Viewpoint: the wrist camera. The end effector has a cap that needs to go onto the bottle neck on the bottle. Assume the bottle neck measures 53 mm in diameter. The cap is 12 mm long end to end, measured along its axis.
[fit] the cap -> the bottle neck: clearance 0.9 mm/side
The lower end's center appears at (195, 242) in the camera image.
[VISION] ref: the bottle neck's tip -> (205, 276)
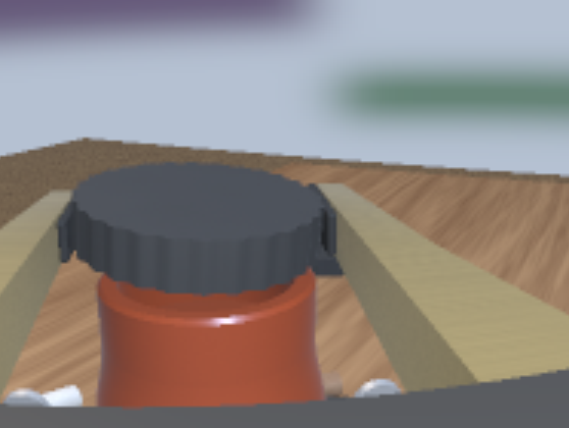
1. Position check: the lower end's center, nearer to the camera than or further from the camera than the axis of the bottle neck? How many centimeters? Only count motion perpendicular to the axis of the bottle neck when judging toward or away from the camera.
0.3 cm further
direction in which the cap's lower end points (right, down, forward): [-0.04, 0.98, 0.17]
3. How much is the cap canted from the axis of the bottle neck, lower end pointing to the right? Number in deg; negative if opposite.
-5
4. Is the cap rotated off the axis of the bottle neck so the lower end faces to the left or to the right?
left
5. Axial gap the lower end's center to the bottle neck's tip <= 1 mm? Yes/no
no
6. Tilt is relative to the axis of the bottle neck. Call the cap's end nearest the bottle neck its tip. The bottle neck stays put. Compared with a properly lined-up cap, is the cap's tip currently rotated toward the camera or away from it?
The tip is rotated 4° away from the camera.
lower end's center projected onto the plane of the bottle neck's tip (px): (197, 271)
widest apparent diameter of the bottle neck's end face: 211 px
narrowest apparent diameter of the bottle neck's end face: 75 px
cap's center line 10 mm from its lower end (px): (197, 203)
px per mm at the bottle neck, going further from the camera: 1.5
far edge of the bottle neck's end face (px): (204, 243)
